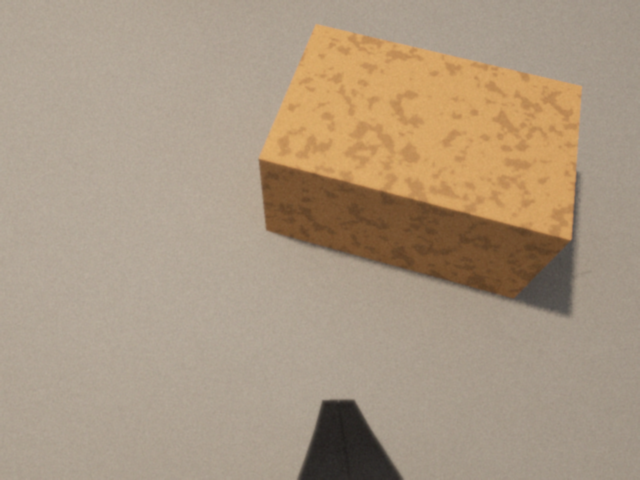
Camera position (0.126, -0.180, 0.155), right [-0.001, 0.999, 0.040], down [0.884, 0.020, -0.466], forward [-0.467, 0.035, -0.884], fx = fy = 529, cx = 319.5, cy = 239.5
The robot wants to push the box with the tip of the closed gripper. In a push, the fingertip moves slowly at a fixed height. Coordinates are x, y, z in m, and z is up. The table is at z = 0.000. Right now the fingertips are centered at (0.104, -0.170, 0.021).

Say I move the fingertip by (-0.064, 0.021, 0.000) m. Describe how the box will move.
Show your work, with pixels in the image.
The push goes from (337, 420) to (403, 199).
In the image, it goes mostly up.
The center of mass is at (415, 162).
The push's line passes through the center of mass.
Pushing up, through the center of mass, slides it with almost no turn.
Answer: It slides along with almost no turn.
